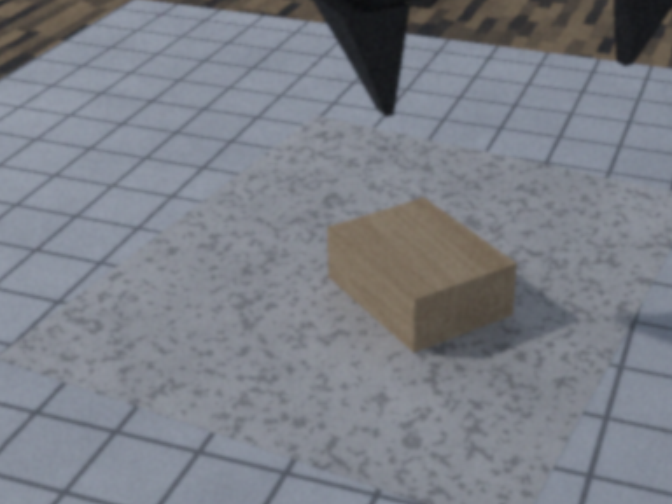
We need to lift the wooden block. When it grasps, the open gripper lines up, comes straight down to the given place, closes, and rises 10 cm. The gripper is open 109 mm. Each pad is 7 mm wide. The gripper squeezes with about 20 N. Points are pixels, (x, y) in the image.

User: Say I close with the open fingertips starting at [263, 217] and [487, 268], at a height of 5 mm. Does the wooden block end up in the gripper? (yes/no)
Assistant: no
